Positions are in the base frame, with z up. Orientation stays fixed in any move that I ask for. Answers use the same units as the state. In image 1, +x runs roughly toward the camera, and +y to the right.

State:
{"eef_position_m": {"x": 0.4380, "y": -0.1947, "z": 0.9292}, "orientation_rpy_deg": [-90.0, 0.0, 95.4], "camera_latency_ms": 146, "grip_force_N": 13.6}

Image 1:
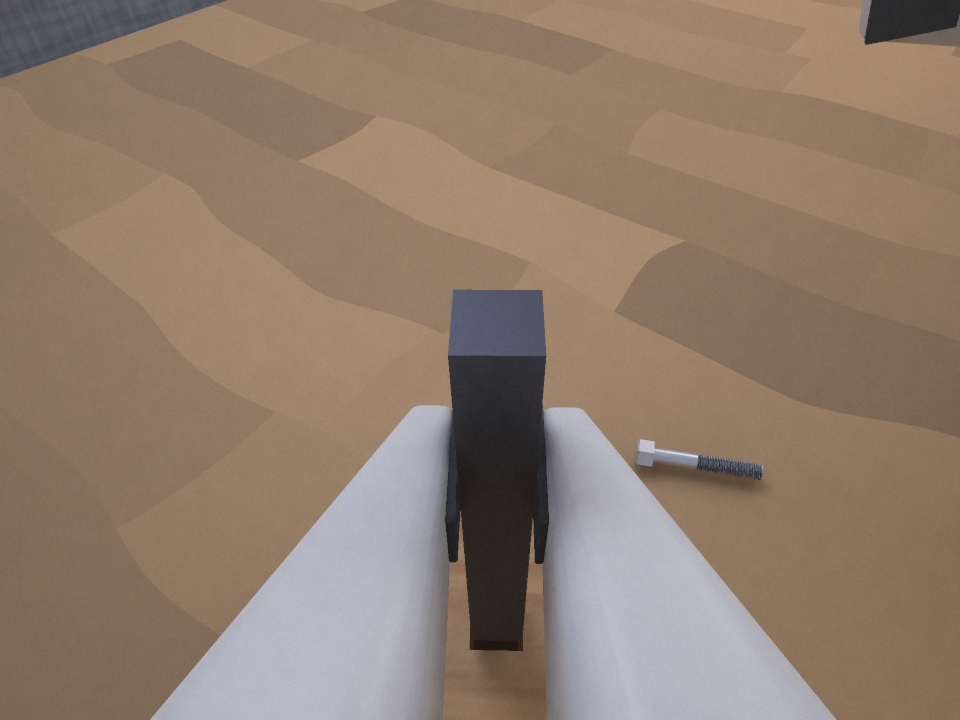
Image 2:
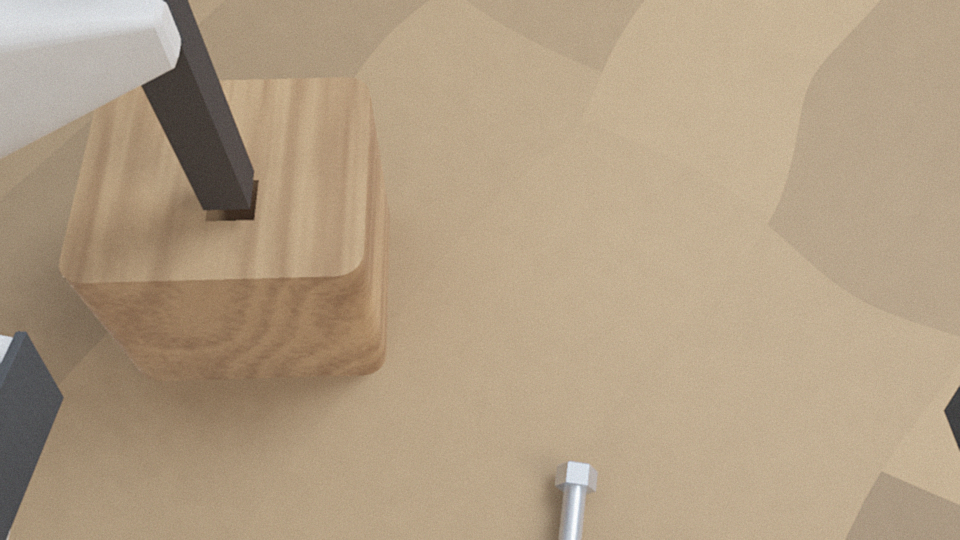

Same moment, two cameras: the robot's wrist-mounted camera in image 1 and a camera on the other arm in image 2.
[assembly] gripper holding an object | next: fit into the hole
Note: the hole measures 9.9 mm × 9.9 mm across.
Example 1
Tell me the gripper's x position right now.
0.4380
